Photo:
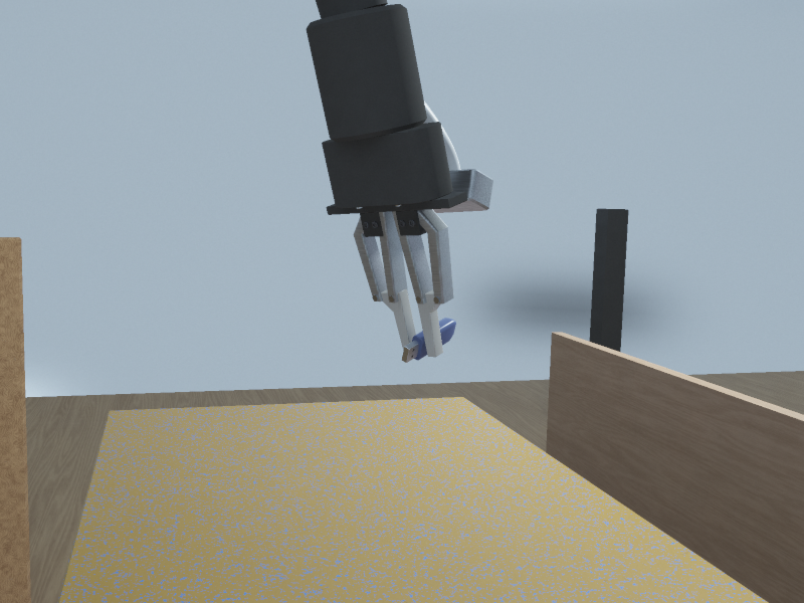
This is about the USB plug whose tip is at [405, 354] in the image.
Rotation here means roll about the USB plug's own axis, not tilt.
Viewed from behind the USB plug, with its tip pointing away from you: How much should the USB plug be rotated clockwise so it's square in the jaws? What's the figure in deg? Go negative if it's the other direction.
26.1
